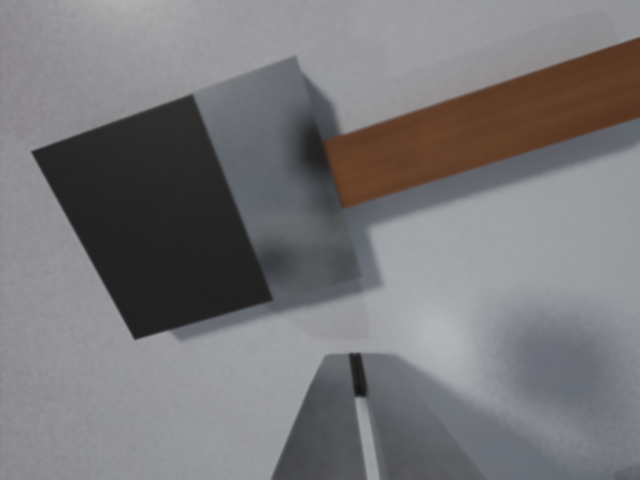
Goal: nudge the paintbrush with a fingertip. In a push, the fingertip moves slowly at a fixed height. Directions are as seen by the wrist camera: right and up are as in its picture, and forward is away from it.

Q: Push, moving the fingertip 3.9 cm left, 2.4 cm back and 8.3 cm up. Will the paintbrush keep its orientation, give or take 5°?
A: No
